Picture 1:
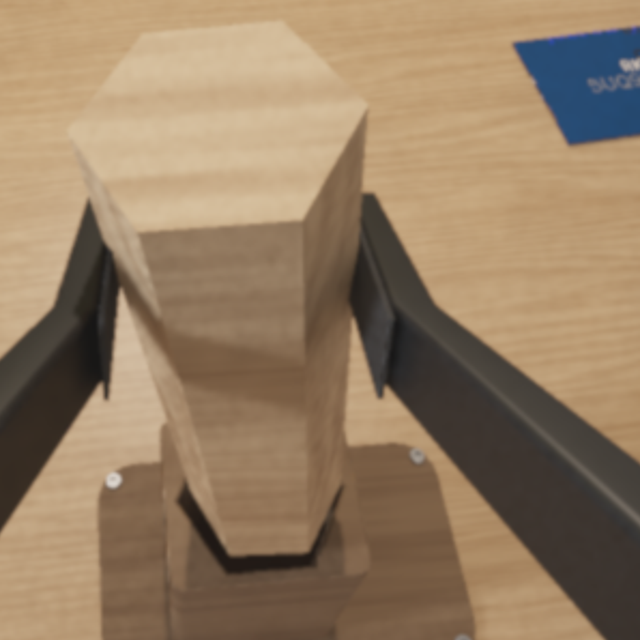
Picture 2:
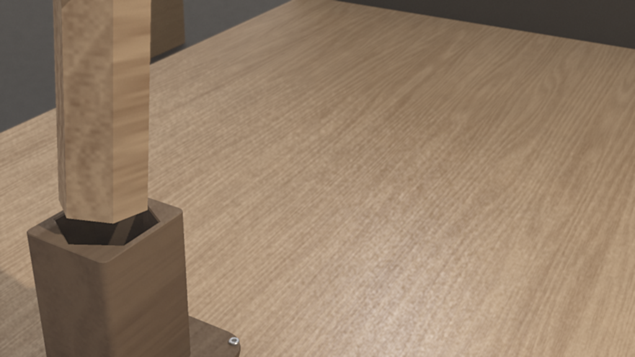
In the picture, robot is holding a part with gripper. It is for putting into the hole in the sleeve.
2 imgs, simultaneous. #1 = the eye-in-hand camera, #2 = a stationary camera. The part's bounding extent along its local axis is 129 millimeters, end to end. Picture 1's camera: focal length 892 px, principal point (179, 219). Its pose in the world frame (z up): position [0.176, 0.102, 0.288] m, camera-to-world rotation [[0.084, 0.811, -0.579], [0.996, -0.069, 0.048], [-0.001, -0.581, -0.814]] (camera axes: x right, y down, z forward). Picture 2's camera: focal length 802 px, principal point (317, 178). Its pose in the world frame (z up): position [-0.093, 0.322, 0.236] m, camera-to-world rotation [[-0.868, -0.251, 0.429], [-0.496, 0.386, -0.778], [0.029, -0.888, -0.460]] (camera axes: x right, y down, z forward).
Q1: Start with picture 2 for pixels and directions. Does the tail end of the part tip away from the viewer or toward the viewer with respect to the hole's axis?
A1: away

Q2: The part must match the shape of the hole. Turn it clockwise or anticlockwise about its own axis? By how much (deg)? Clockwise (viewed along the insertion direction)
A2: anticlockwise, 5°

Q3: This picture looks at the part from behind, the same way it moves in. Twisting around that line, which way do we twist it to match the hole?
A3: Counterclockwise.

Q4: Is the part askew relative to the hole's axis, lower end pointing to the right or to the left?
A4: left

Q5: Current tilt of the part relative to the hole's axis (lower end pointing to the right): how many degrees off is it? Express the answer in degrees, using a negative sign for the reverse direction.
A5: -5
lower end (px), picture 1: (265, 486)
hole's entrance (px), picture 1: (260, 493)
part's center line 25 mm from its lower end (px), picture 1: (259, 447)
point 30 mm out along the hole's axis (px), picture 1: (271, 446)
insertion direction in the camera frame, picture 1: [0.00, 0.58, 0.81]
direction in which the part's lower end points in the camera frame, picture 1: [0.12, 0.57, 0.81]
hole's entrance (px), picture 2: (106, 220)
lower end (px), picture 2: (103, 204)
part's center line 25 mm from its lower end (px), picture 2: (102, 143)
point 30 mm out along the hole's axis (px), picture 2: (99, 150)
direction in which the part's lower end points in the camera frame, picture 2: [-0.09, 0.93, 0.36]
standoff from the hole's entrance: 6.9 mm
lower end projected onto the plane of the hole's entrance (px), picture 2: (104, 220)
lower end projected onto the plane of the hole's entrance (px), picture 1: (262, 496)

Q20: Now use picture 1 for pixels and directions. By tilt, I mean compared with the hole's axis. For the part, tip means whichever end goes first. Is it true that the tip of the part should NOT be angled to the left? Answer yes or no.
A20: no

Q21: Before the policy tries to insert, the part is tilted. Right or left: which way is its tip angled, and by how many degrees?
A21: Right, 7 degrees
